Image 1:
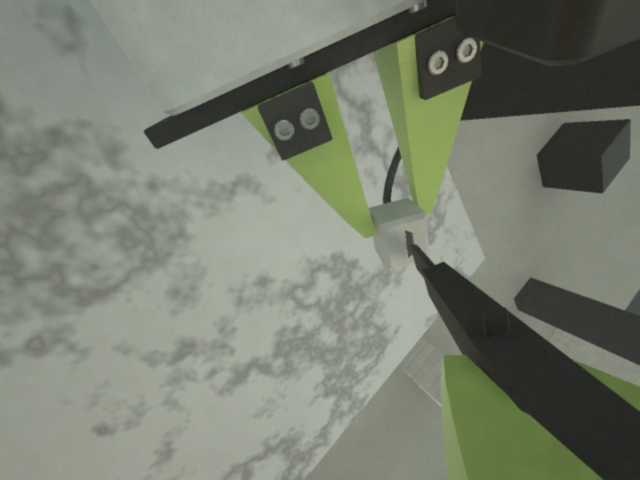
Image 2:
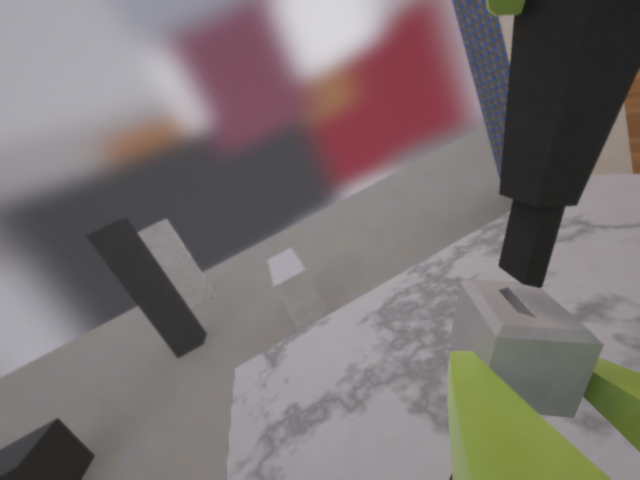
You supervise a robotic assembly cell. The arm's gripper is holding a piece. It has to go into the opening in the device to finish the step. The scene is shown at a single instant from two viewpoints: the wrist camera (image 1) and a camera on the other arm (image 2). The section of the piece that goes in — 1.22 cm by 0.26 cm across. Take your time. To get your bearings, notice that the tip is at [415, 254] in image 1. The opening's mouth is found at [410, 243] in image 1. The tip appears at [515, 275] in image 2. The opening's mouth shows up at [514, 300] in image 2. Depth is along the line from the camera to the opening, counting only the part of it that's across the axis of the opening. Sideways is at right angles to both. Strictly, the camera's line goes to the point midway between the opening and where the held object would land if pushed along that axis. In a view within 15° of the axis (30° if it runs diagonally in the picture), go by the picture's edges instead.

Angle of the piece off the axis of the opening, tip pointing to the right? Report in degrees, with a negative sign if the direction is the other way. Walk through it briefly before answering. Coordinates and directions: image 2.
Tip at [515, 275]
30 mm back along its center line: [551, 128]
If it were straight, that would be at [551, 128]
The difference has a component of 0.0 px to the right
At about 6.88 px/mm, that's 0.0 / 6.88 = 0.0 mm
Its tail end leans asin(0.0 / 30) = 0° that way
=> 0

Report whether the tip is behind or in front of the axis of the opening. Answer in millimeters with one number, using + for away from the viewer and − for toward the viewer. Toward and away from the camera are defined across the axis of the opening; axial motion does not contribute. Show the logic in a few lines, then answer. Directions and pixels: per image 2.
Image 2: tip at [515, 275], opening at [514, 300]
Image 1: tip at [415, 254], opening at [410, 243]
Let g be the gap along the axis, d the offset away from image 2's camera, and s the offset to the right in image 2
s ≈ -1.0 mm
In image 2 it looks 5.5 mm out along the axis: 0.89 g + 0.46 d = 5.5
In image 1 it looks -1.0 mm across the axis (right is positive): -0.85 d - 0.53 s = -1.0
Solving: g = 5.2 mm, d = 1.8 mm
=> 1.8

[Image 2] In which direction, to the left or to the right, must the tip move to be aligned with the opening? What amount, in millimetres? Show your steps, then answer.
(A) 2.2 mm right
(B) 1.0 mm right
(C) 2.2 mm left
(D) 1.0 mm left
Tip at [515, 275], opening at [514, 300]
Gap along the axis ≈ 5.2 mm
Pushed straight in, it lands at [510, 295]
Its miss has a component of 5.4 px to the left
Scale that way ≈ 5.49 px/mm
Offset = 5.4 / 5.49 = 1.0 mm
=> B

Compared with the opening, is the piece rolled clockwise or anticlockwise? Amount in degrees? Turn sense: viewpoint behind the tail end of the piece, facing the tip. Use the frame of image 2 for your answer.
8° anticlockwise

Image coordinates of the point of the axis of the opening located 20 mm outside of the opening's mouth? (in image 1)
[433, 270]

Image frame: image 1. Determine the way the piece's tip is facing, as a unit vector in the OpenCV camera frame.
[-0.09, -0.43, 0.90]

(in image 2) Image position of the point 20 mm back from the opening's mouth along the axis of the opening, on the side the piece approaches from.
[537, 212]

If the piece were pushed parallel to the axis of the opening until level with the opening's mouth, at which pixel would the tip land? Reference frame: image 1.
[410, 248]
